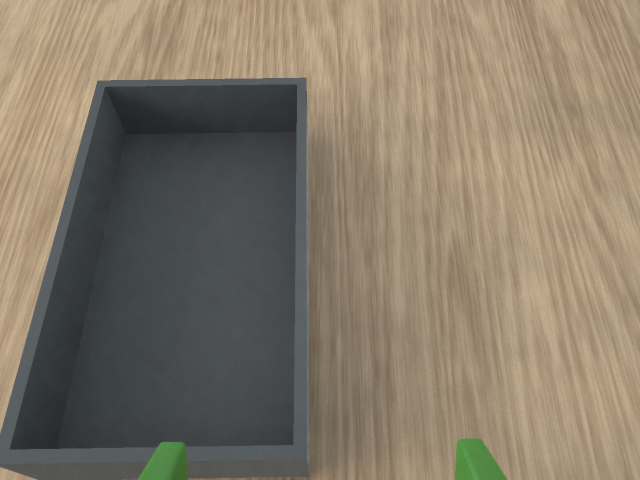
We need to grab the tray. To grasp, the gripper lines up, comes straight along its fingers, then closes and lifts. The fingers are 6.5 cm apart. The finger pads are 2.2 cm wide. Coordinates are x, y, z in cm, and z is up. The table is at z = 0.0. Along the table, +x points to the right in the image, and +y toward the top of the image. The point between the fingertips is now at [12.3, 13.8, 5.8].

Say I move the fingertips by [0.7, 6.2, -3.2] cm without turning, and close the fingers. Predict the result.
It's held firmly, and lifts cleanly.
